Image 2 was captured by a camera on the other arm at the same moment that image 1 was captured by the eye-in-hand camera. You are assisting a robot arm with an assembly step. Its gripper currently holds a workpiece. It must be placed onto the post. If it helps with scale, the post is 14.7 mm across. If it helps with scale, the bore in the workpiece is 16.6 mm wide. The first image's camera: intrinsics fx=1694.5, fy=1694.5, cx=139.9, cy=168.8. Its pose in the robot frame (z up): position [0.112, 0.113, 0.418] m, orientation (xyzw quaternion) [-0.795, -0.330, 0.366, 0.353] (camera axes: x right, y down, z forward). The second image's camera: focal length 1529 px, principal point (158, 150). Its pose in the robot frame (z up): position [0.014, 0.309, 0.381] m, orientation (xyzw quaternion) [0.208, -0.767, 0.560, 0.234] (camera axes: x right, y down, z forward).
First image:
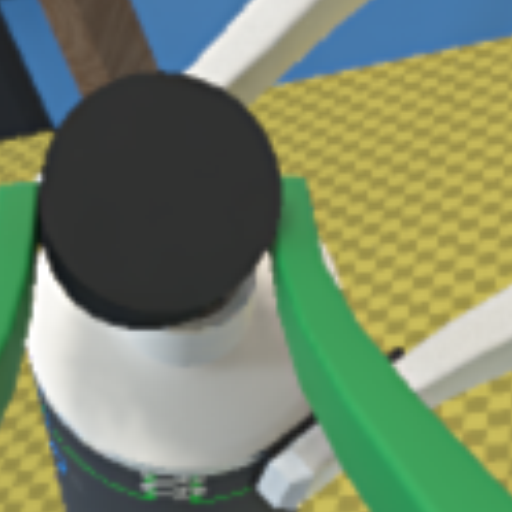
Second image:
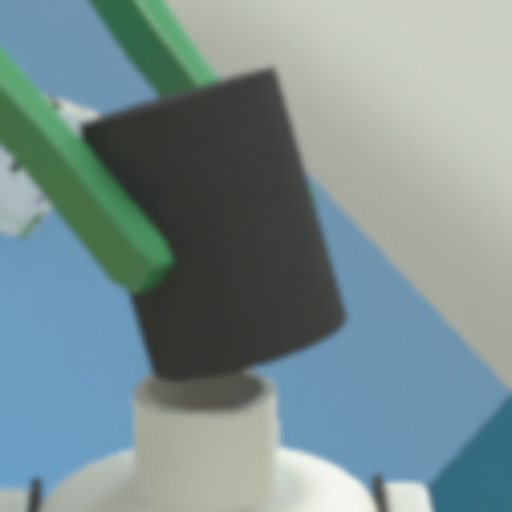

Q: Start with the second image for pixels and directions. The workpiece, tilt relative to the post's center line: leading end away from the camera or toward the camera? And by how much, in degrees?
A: 8° toward
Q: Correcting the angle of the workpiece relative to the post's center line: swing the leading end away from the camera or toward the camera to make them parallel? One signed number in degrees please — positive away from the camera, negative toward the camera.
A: 8
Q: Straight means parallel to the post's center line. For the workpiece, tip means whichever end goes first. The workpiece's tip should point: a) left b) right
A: a
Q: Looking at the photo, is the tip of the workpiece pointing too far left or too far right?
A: It's pointing too far right.
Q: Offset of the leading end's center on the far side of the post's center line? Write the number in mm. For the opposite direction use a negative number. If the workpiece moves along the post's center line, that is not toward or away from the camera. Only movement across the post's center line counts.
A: 1.6
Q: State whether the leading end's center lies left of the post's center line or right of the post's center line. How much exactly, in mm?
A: 4.7 mm right
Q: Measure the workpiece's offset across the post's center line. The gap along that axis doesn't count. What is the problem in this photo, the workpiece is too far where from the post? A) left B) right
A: B
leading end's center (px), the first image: (143, 227)
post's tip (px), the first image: (185, 265)
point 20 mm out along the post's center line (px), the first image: (187, 183)
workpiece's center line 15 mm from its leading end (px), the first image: (153, 208)
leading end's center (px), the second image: (249, 346)
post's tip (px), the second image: (204, 388)
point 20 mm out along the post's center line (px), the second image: (201, 197)
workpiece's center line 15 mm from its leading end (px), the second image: (208, 206)
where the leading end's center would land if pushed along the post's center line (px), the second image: (250, 382)
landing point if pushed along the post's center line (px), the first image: (144, 242)
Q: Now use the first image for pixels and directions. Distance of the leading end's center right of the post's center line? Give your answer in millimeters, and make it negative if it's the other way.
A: -4.2
